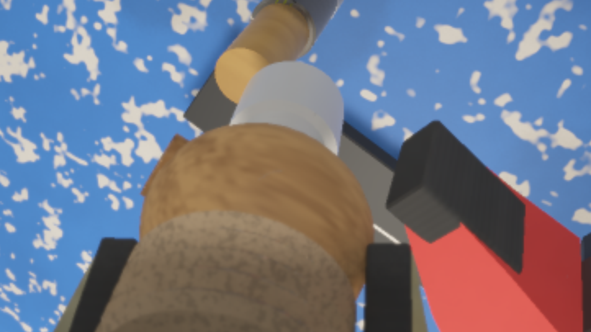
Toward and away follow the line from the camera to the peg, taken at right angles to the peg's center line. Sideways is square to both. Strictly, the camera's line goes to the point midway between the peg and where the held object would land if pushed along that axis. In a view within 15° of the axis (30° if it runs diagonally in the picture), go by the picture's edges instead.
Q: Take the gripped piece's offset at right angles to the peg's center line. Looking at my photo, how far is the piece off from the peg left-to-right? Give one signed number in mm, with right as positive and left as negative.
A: +12.0 mm
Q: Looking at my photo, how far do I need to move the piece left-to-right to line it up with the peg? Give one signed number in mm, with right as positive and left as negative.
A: -12.0 mm
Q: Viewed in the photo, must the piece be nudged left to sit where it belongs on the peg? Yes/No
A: Yes
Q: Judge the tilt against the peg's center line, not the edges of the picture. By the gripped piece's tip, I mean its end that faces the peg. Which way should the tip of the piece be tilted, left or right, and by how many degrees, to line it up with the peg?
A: Right, 6 degrees
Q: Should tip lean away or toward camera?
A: toward
